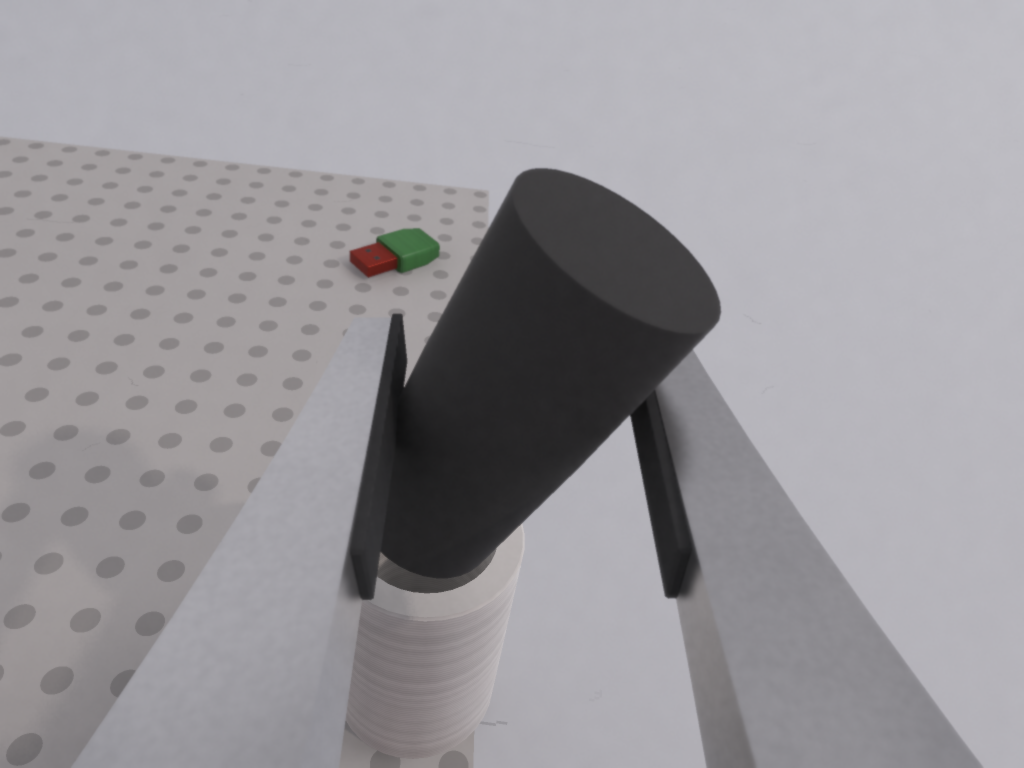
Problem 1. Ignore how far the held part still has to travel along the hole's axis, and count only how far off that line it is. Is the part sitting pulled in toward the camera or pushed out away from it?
Pulled in toward the camera, 12 mm.
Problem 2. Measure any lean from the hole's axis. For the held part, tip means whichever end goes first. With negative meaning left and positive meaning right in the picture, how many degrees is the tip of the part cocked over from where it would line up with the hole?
-21°
